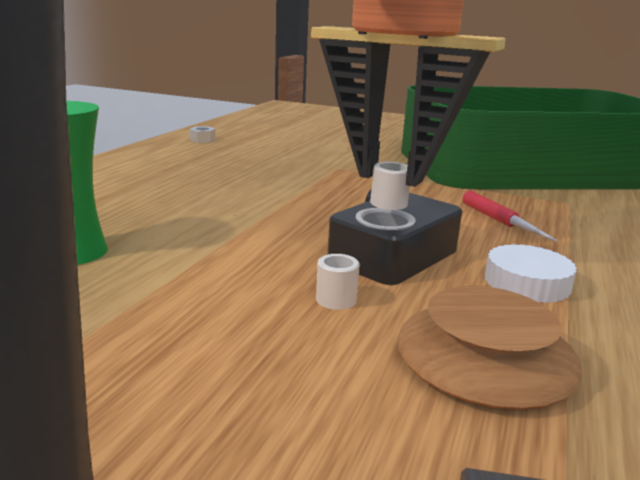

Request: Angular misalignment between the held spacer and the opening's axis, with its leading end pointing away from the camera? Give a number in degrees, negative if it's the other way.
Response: +1.3

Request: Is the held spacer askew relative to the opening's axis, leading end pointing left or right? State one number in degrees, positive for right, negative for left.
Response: -1.1

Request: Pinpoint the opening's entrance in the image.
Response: (385, 217)

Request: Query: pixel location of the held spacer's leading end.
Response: (388, 203)

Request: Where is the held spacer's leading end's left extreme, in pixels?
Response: (370, 201)

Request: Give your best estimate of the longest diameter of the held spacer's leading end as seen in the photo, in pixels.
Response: 37 px

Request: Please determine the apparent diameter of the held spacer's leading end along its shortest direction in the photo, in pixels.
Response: 12 px

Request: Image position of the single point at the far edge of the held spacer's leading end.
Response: (389, 197)

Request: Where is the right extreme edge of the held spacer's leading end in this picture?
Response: (407, 205)

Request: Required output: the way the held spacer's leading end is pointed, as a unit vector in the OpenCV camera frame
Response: [-0.06, 0.91, 0.40]

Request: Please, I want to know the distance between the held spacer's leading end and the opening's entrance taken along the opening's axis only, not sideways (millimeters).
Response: 9.5 mm

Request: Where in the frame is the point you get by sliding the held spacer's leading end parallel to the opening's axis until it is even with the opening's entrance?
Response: (387, 217)
